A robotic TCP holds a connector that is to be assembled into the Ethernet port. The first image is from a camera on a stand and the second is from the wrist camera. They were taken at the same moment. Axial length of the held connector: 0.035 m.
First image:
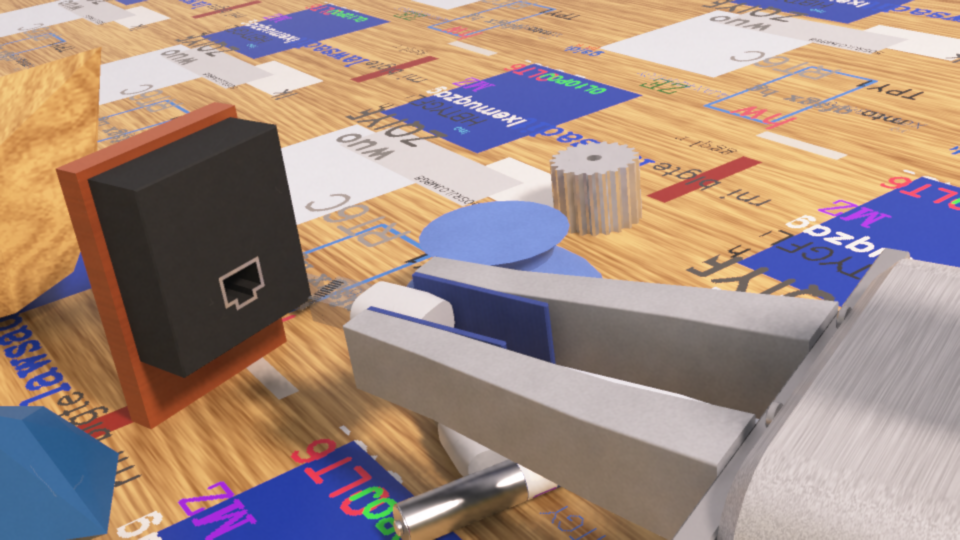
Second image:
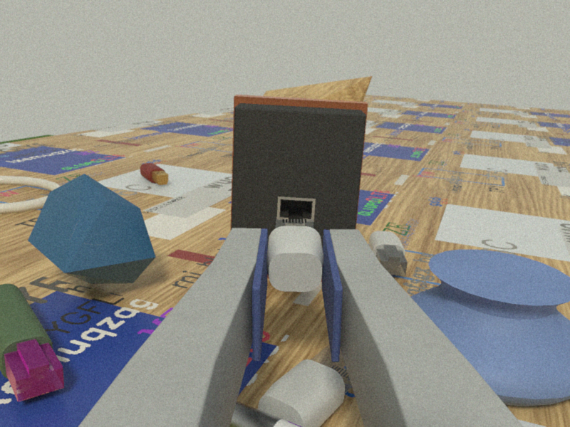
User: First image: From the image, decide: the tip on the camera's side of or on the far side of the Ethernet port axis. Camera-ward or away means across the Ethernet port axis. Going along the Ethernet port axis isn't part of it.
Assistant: camera's side
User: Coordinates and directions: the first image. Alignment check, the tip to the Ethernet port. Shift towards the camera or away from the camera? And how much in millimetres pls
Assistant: away, 2 mm
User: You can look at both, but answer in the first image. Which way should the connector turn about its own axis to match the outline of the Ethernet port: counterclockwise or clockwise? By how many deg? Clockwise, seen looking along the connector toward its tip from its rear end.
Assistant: clockwise, 2 deg
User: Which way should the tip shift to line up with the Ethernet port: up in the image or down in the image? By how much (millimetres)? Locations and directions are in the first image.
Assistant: down, 2 mm
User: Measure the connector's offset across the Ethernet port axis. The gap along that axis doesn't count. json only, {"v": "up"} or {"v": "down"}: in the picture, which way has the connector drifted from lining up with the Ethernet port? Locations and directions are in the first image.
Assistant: {"v": "up"}
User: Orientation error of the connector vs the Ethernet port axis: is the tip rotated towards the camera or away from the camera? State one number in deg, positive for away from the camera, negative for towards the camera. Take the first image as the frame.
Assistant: -1
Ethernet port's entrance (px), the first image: (242, 282)
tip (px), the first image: (325, 298)
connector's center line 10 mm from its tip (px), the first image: (355, 306)
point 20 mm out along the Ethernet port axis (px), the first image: (294, 297)
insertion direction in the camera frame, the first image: [-0.79, -0.19, 0.58]
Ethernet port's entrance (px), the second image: (296, 209)
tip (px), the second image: (294, 228)
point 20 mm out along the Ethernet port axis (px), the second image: (295, 225)
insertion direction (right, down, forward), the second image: [0.04, -0.28, 0.96]
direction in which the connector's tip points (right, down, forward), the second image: [0.01, -0.29, 0.96]
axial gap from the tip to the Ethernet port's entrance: 32 mm
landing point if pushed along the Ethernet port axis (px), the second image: (295, 202)
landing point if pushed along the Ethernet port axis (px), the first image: (238, 273)
